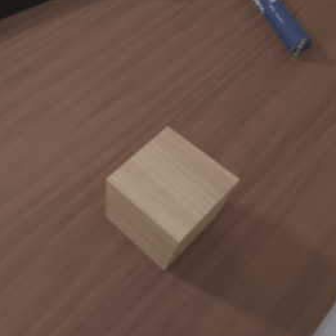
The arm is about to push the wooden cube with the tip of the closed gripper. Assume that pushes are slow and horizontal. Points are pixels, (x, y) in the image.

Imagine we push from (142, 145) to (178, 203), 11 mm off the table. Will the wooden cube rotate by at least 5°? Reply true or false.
true
